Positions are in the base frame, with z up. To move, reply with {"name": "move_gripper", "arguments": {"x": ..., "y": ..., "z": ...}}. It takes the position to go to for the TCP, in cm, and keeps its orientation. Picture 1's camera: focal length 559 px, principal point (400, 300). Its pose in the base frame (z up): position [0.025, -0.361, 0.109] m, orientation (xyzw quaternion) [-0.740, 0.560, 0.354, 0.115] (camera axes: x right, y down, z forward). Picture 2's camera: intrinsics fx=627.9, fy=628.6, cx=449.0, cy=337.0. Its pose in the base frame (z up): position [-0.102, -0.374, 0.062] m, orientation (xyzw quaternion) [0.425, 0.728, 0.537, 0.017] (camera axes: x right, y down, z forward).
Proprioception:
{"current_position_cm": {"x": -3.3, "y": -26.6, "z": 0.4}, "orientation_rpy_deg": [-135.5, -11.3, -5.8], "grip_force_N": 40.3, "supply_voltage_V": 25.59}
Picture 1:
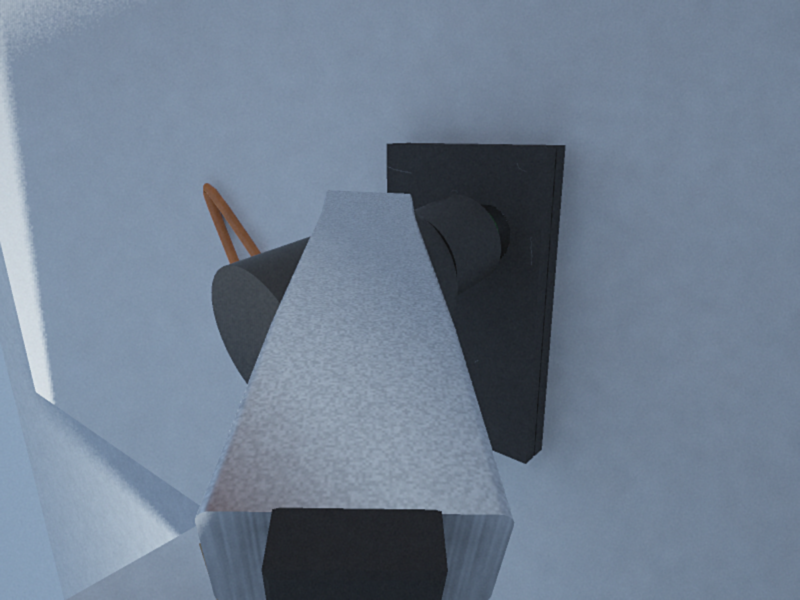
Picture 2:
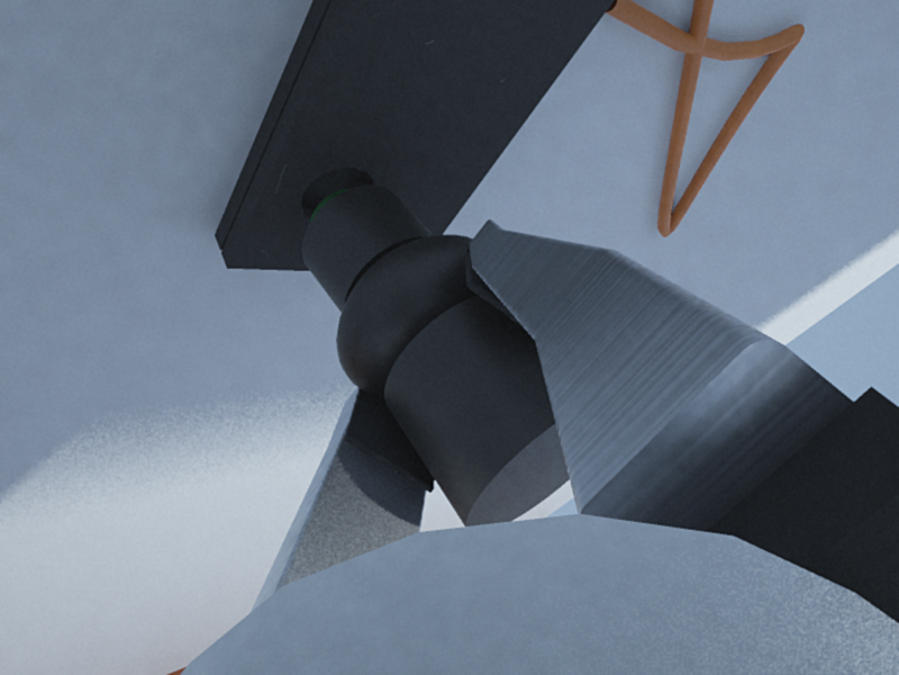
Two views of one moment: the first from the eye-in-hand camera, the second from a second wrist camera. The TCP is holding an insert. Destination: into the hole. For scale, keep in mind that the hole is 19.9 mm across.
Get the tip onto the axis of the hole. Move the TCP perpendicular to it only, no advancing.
{"name": "move_gripper", "arguments": {"x": -3.5, "y": -26.5, "z": 0.4}}
